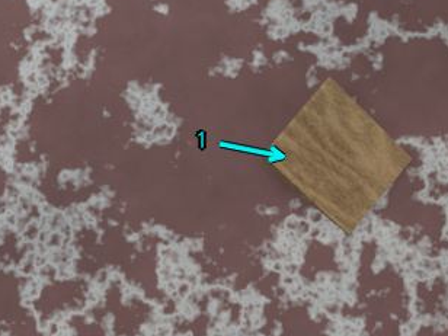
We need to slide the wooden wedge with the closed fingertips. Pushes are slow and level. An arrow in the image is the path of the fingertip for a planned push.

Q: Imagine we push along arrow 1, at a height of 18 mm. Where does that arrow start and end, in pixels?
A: From (221, 144) to (282, 156)

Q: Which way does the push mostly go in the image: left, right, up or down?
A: right

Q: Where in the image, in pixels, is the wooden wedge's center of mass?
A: (326, 148)

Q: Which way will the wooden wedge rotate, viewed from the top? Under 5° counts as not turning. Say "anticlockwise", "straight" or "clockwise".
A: anticlockwise
